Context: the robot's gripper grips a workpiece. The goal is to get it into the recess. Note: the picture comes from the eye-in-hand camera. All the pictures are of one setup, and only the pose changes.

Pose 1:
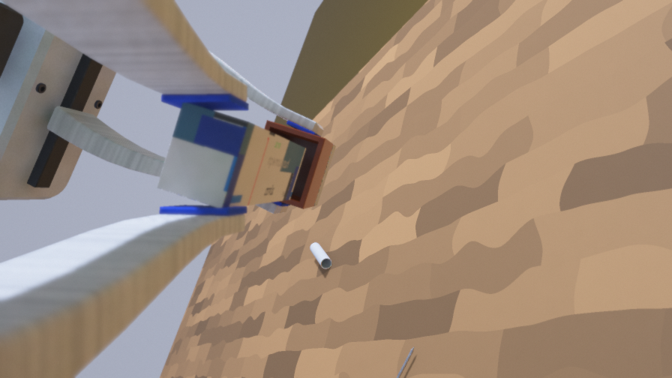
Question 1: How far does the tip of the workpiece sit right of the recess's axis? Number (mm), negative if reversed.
-0.6
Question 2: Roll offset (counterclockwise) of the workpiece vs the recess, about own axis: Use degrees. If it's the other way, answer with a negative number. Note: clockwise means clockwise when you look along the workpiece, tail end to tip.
0
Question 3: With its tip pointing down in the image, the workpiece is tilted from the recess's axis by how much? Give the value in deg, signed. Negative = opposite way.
0
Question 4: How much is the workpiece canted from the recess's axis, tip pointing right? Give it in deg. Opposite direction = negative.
0
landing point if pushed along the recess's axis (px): (283, 168)
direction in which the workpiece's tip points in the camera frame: [0.10, -0.01, 0.99]

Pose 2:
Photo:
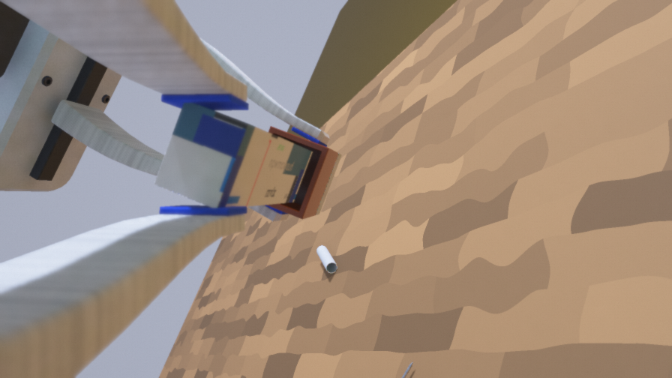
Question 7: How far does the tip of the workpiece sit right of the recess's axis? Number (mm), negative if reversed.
+0.2
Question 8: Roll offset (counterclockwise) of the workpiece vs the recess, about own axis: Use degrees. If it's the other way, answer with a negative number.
0
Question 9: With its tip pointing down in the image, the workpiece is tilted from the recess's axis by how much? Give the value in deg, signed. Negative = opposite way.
0
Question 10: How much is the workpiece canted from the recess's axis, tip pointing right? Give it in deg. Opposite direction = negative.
0
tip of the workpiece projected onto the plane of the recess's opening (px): (286, 170)
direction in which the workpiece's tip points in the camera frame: [0.13, 0.00, 0.99]

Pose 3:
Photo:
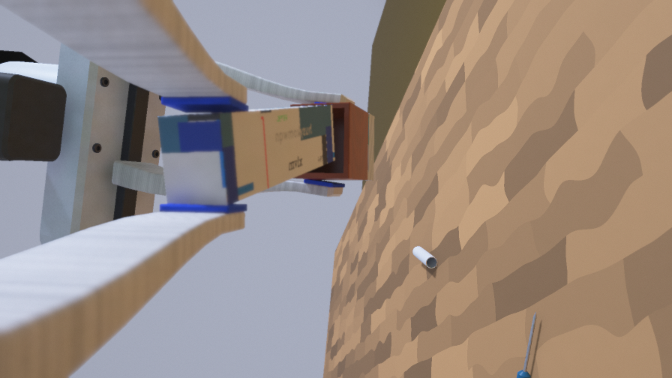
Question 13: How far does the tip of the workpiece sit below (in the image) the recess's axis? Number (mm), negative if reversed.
-2.3
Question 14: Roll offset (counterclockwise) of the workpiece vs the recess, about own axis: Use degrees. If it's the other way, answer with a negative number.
+1
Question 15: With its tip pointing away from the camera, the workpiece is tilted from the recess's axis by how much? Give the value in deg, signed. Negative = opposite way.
+3
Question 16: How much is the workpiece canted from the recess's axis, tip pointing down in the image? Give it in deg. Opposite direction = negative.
-10
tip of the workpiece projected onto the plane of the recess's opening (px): (321, 136)
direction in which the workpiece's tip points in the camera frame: [0.30, -0.18, 0.94]
